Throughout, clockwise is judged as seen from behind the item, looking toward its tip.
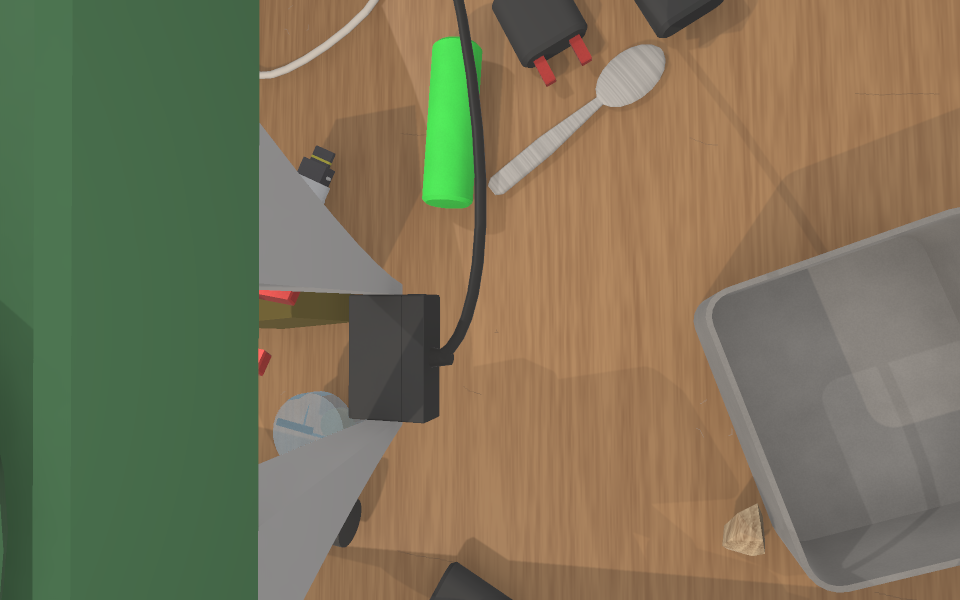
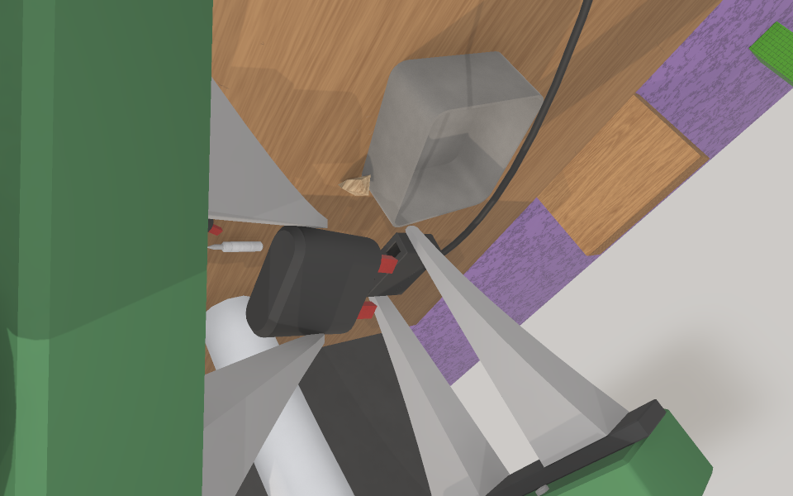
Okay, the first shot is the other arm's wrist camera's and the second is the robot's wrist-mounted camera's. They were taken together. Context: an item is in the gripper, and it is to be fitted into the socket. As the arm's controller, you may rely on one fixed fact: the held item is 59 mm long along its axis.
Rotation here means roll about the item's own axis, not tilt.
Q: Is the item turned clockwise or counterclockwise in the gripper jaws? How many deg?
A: 25° clockwise
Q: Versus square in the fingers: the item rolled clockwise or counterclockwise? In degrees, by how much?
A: 25° clockwise
